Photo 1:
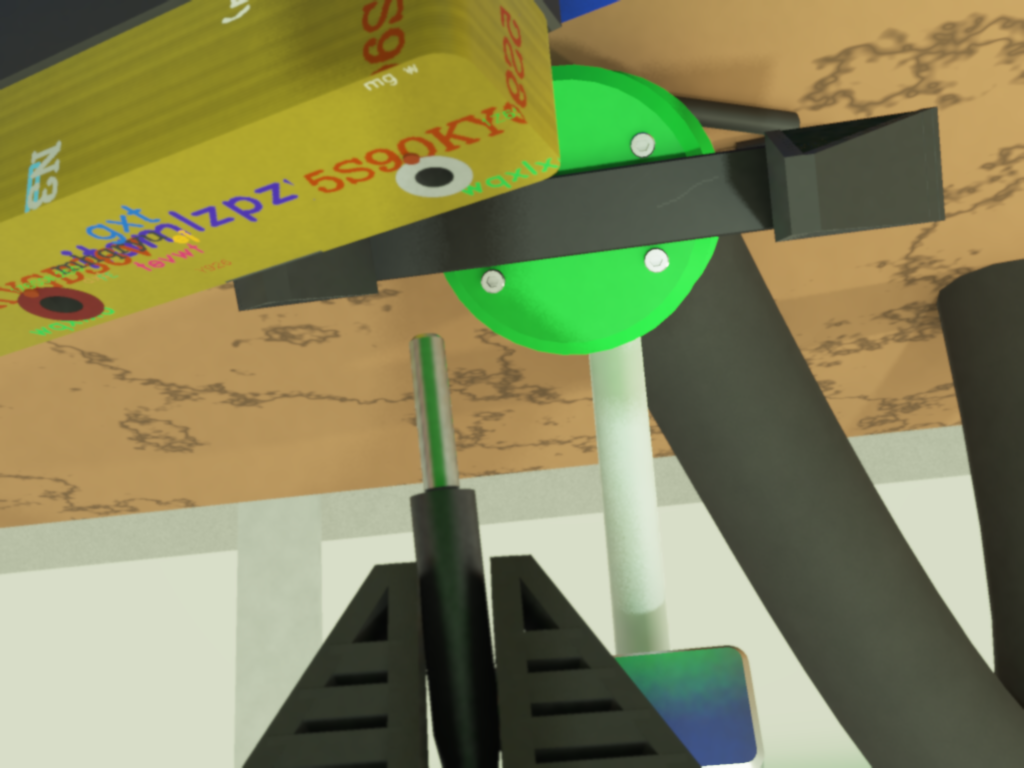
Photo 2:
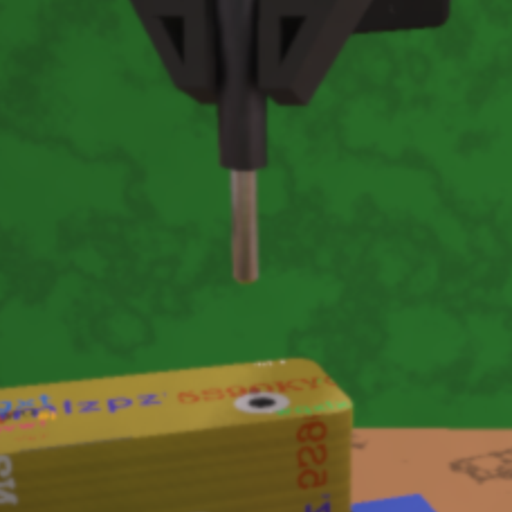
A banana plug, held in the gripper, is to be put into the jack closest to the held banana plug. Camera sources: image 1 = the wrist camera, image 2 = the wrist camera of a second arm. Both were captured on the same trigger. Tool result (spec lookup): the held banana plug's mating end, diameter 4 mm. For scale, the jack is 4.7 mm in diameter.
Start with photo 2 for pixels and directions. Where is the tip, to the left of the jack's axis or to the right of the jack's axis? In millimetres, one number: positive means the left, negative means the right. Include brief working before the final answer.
Tip at (246, 280), jack at (261, 402)
Gap along the axis ≈ 20.7 mm
Pushed straight in, it lands at (251, 401)
Its miss has a component of 10.7 px to the left
Scale that way ≈ 5.97 px/mm
Offset = 10.7 / 5.97 = 1.8 mm
Final answer: 1.8
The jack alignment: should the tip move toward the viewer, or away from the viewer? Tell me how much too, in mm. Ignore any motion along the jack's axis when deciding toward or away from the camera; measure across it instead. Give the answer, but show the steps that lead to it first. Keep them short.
Photo 2: tip at (246, 280), jack at (261, 402)
Photo 1: tip at (425, 336), jack at (434, 177)
Let g be the gap along the axis, d the offset away from photo 2's camera, and s the offset to the right in photo 2
s ≈ -1.8 mm
In photo 2 it looks 19.5 mm out along the axis: 0.93 g + 0.37 d = 19.5
In photo 1 it looks 17.6 mm out along the axis: 0.86 g - 0.5 d - 0.15 s = 17.6
Solving: g = 20.6 mm, d = 0.8 mm
Final answer: Toward, 0.8 mm
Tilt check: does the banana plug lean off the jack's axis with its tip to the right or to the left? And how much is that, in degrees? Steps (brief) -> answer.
Tip at (246, 280)
30 mm back along its center line: (241, 77)
If it were straight, that would be at (237, 75)
The difference has a component of 3.9 px to the right
At about 7.02 px/mm, that's 3.9 / 7.02 = 0.6 mm
Its tail end leans asin(0.6 / 30) = 1° that way, so its tip points to the left
Final answer: Left, 1 degree
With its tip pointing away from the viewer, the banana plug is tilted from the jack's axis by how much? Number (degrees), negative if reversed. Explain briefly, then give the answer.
If it were straight, the banana plug would be seen about 76° from end-on
It's seen about 69° from end-on
Its tail end leans 76 - 69 = 7° toward the viewer, so its tip points away from the viewer
Final answer: 7
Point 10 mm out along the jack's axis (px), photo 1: (438, 251)
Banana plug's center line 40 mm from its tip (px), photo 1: (464, 703)
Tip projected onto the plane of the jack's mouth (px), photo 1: (418, 177)
